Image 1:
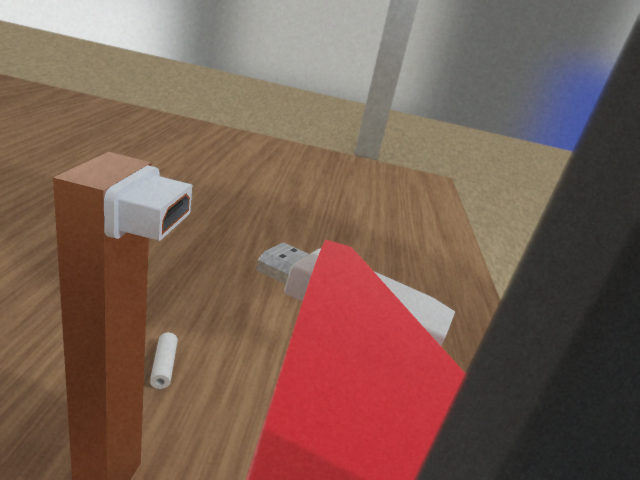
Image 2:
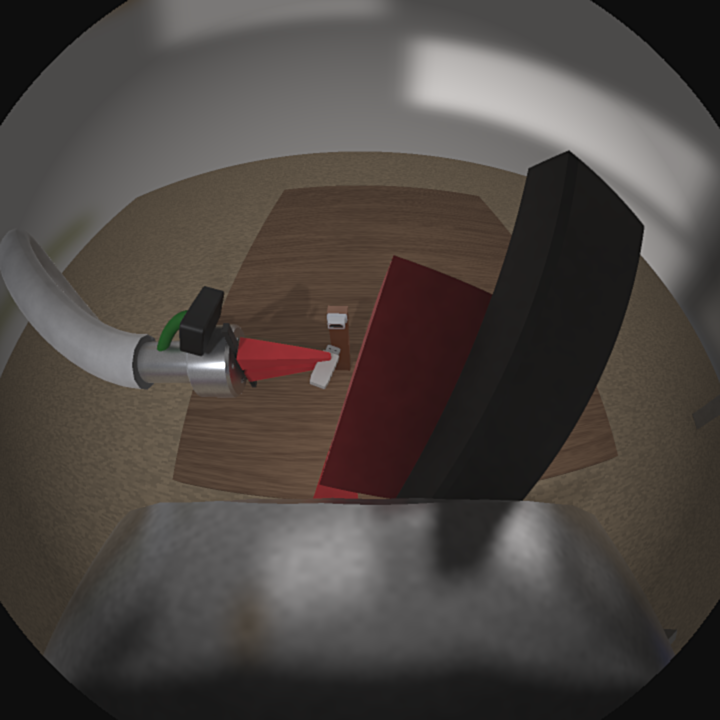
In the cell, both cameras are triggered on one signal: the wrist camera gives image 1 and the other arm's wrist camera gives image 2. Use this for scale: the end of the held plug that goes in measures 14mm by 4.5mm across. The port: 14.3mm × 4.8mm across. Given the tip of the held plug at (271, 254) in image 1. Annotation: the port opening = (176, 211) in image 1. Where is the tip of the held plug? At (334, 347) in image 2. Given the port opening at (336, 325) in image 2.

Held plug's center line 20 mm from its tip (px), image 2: (327, 363)
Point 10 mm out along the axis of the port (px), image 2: (335, 333)

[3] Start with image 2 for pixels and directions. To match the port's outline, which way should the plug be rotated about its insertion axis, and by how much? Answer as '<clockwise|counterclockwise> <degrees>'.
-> counterclockwise 8.0

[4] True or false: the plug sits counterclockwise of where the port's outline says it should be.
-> False.

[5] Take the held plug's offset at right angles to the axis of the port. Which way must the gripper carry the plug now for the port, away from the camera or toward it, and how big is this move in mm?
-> Toward the camera, 5.1 mm.

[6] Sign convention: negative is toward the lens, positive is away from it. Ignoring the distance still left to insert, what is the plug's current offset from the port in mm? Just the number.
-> 5.1

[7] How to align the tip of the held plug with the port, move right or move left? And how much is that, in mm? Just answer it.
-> 0.8 mm left
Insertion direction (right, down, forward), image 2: [0.05, -0.84, 0.54]
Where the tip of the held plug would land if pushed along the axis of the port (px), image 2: (336, 329)
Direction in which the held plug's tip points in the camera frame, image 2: [0.31, -0.82, 0.48]

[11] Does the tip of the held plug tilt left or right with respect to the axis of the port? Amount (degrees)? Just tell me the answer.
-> 15.2° right
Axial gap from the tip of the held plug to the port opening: 25.1 mm
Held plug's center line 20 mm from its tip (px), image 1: (342, 287)
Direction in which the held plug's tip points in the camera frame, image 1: [-0.88, -0.39, 0.27]
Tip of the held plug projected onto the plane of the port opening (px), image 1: (175, 229)

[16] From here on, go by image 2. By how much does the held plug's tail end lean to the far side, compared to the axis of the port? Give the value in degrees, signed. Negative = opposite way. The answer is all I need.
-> 4.8

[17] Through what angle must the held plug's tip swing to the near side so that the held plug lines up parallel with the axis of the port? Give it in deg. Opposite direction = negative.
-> -4.8
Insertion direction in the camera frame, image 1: [-0.97, -0.25, 0.05]
